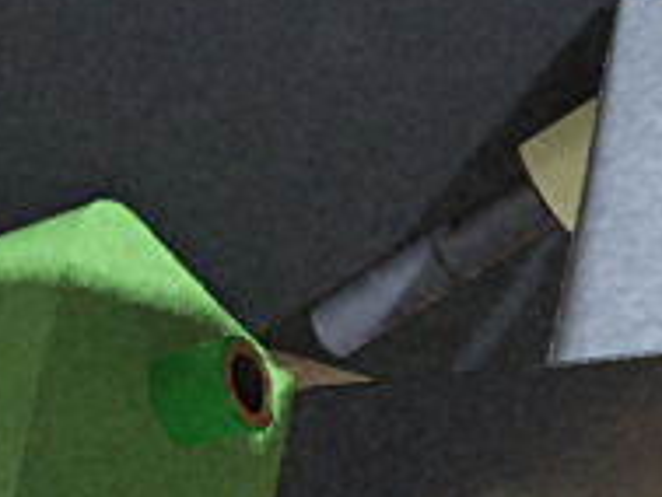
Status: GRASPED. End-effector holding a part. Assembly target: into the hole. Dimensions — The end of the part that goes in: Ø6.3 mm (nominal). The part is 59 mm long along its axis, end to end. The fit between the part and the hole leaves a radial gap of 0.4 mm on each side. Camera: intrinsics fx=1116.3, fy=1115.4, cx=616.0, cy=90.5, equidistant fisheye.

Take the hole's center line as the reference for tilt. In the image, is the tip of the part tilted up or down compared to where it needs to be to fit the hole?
down
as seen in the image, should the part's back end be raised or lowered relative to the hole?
it should be lowered.
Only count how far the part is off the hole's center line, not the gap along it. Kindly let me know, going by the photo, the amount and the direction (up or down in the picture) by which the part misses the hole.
Up, 3.0 mm
